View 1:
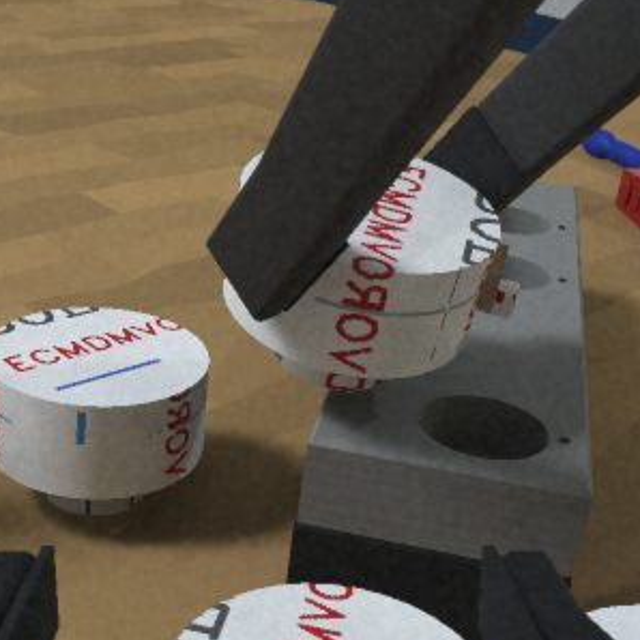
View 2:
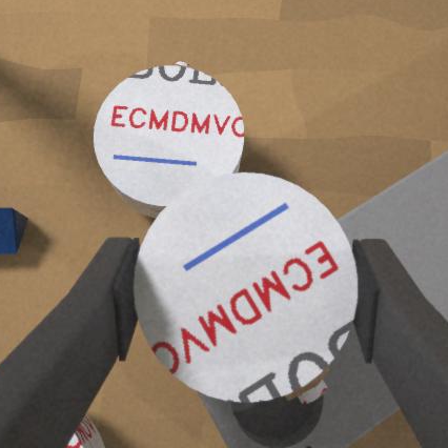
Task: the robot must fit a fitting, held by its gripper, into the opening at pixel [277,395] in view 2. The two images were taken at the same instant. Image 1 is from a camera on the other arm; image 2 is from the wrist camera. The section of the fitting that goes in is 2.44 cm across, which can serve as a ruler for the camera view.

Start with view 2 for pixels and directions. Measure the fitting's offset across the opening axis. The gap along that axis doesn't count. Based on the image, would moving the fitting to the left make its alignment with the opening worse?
Yes

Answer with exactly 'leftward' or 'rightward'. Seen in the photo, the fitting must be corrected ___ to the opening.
rightward

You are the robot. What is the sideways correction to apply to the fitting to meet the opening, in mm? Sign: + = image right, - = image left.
+9 mm

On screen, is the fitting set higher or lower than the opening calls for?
higher

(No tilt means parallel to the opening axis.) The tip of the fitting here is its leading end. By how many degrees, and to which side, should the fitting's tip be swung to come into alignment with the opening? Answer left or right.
4 degrees, left

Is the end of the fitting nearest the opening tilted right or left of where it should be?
right

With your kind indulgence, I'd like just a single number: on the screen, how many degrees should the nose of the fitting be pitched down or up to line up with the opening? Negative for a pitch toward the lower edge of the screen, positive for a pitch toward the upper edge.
-10°
